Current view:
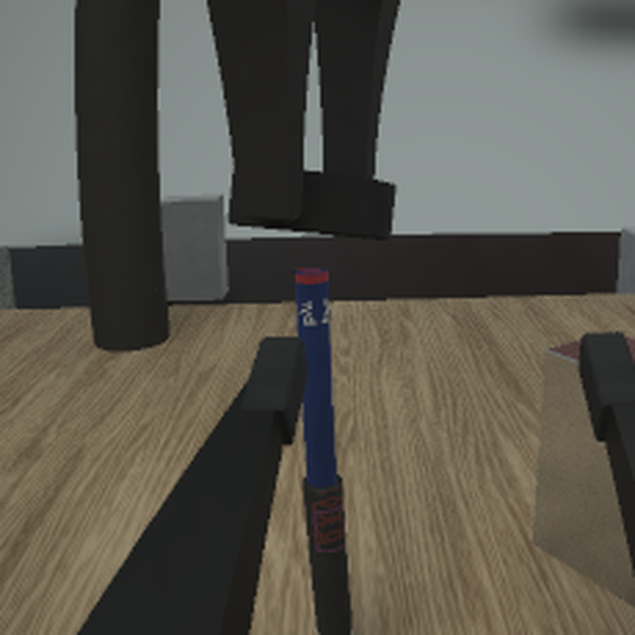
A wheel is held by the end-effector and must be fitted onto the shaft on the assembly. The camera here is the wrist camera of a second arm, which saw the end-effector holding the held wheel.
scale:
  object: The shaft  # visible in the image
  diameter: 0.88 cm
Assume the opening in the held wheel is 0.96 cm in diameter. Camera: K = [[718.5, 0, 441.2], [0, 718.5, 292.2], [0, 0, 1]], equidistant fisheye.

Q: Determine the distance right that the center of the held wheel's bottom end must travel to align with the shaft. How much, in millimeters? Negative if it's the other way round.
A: 0.3

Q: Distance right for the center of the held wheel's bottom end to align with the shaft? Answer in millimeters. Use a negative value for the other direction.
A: 0.3

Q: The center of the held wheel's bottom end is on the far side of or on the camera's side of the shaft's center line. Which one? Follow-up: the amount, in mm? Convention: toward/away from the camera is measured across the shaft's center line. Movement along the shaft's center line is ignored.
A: Hard to tell from this view: somewhere between 12.0 mm to the camera's side and 2.0 mm to the far side. I'd look again from closer, or from another side.

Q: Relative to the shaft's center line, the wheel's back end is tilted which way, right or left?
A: Right

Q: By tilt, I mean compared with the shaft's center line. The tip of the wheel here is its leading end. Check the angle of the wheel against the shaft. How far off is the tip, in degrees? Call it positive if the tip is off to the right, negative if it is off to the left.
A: -8°

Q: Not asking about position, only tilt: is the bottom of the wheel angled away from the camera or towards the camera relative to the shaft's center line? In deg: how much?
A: 9° towards

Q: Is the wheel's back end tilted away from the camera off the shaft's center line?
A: Yes

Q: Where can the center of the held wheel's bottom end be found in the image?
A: (308, 232)

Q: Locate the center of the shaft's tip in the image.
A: (311, 271)

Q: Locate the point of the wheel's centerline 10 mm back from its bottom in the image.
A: (313, 193)

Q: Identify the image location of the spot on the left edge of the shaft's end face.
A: (294, 272)

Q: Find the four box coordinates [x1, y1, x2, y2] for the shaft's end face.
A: [294, 267, 328, 275]

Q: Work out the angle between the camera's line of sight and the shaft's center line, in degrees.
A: 77

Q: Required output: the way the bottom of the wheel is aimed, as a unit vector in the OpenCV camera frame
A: [-0.11, 0.99, 0.07]

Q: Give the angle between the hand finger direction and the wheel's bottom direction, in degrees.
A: 12

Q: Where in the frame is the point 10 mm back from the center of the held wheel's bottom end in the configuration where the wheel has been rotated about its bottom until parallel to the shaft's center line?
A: (307, 193)

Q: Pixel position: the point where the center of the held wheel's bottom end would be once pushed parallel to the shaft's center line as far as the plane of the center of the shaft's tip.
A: (310, 272)
